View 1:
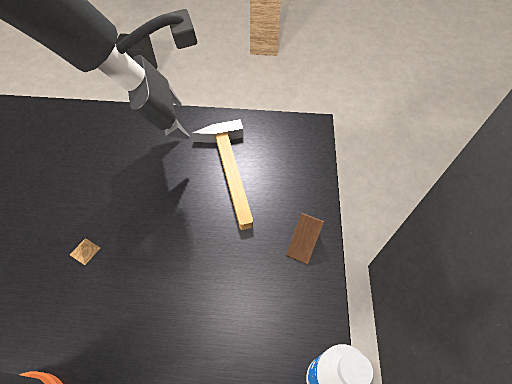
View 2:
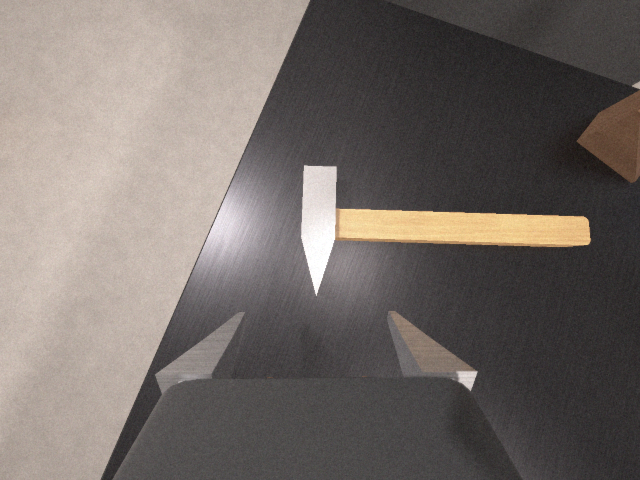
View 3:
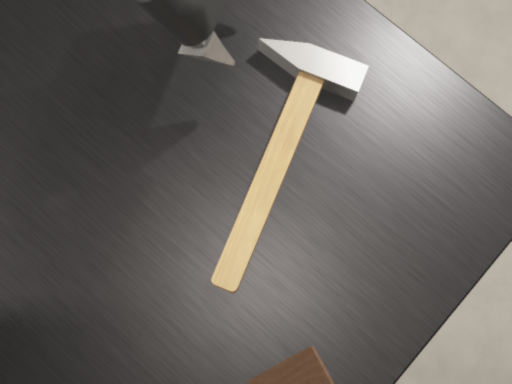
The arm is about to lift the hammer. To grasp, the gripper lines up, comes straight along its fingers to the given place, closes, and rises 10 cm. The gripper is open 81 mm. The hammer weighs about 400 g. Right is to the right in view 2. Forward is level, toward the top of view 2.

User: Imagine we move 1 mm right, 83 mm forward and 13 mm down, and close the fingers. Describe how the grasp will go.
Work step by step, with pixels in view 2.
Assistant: Open fingertips: (257, 182) and (380, 182)
Their height above the table: 45 mm
Way in: clear.
Between the pads: nothing. They close 22 mm short of it.
Answer: The fingers miss it, and close on air.

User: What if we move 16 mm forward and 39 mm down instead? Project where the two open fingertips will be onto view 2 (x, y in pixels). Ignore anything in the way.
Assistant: (261, 283) and (372, 283)

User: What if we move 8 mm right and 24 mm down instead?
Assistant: (267, 309) and (388, 308)

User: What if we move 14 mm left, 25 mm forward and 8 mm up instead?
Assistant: (217, 272) and (364, 271)

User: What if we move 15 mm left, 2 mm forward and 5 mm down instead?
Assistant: (223, 310) and (359, 309)
